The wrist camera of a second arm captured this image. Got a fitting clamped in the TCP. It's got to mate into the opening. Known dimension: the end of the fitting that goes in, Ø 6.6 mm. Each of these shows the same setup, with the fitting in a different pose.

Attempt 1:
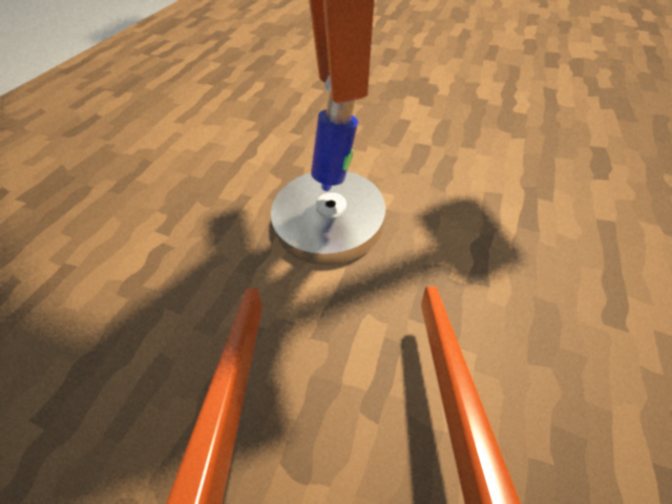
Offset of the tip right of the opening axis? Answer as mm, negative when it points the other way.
-2
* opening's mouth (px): (330, 203)

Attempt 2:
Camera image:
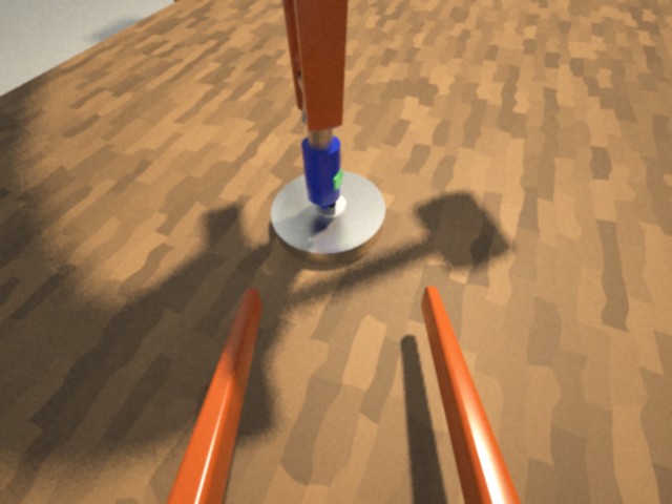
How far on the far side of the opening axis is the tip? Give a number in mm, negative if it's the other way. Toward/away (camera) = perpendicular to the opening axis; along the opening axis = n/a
-2
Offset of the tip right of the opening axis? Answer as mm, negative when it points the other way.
-4
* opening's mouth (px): (330, 203)

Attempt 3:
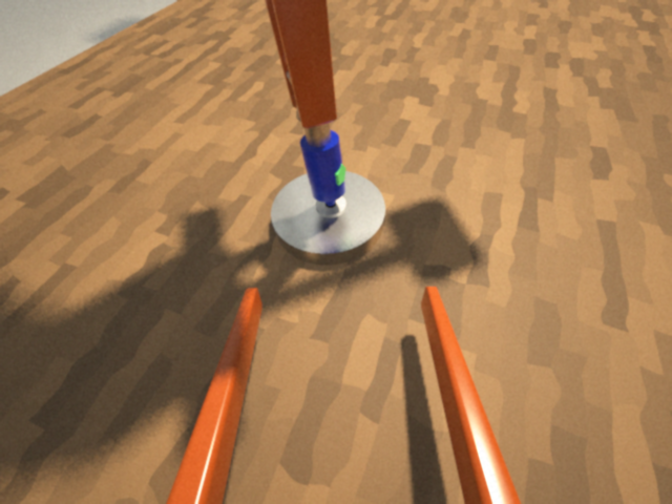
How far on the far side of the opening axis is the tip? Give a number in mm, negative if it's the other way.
-2
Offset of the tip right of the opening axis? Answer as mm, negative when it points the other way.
0
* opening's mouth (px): (330, 203)
